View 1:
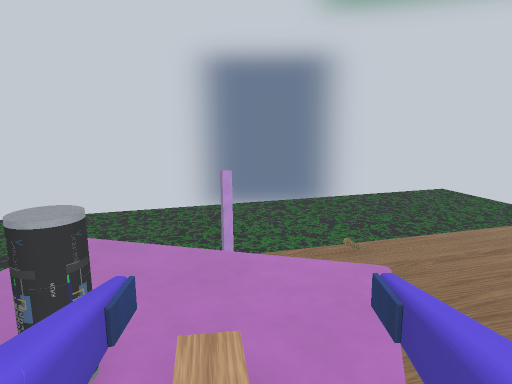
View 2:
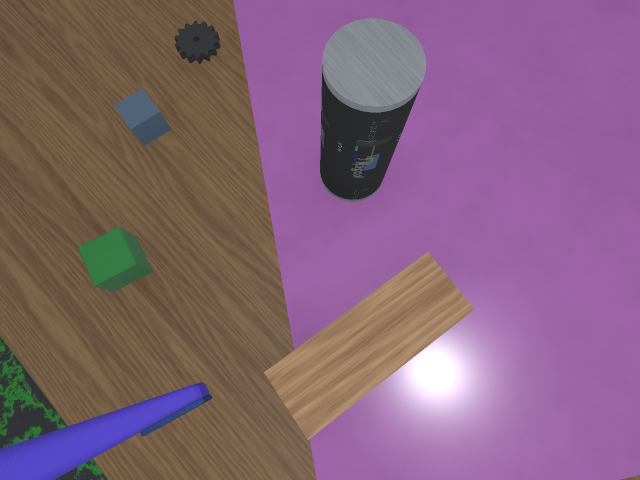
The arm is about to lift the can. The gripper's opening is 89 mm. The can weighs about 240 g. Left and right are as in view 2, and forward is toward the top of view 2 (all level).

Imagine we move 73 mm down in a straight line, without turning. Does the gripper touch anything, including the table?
No.
